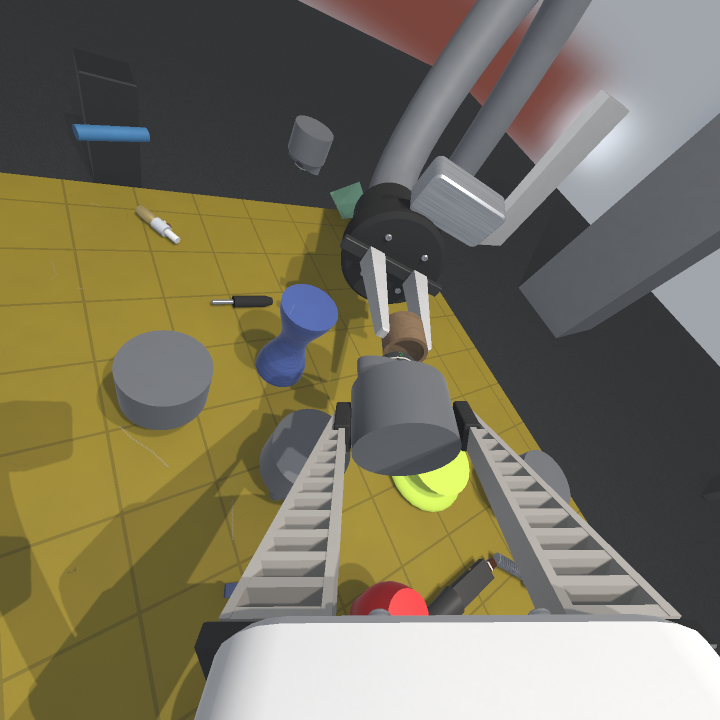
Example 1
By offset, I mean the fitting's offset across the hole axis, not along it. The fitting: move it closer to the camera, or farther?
Farther

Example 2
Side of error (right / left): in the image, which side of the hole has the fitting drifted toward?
Left
